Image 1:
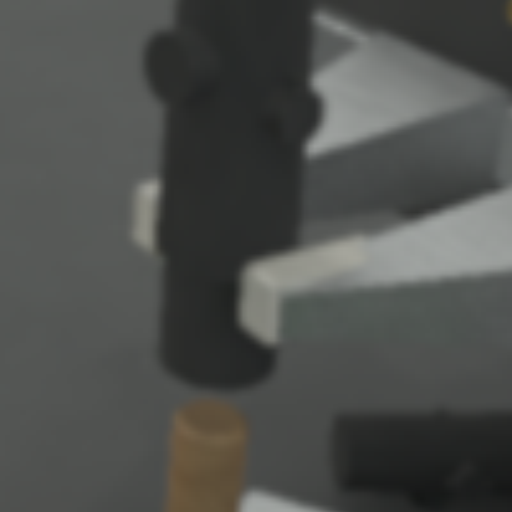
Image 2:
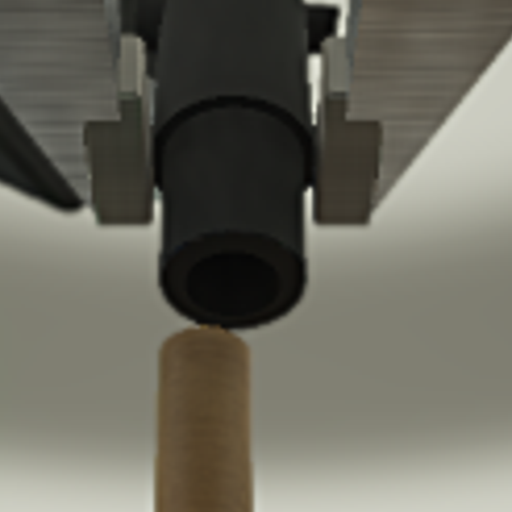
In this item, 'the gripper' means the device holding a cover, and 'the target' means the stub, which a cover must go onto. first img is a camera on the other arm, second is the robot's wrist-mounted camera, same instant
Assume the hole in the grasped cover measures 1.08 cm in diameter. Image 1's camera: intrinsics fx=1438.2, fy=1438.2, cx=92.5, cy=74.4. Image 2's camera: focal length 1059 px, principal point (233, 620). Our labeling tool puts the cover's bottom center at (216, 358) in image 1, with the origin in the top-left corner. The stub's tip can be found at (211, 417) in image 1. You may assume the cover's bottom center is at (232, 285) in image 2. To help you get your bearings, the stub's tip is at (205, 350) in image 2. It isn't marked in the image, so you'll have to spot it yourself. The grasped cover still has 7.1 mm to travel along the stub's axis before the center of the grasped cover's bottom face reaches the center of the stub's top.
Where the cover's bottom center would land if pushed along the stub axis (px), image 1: (212, 401)
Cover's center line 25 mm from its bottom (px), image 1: (229, 198)
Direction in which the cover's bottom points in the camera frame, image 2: [0.00, 0.92, -0.38]
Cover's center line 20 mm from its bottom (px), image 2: (233, 151)
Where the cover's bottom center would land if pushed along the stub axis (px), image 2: (232, 337)
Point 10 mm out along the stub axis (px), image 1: (217, 355)
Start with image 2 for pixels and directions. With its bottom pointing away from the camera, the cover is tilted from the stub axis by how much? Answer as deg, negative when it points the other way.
0
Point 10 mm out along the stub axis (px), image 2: (206, 278)
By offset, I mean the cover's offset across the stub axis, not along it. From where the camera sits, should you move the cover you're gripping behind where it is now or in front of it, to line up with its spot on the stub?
Behind
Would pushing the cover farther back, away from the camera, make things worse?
No
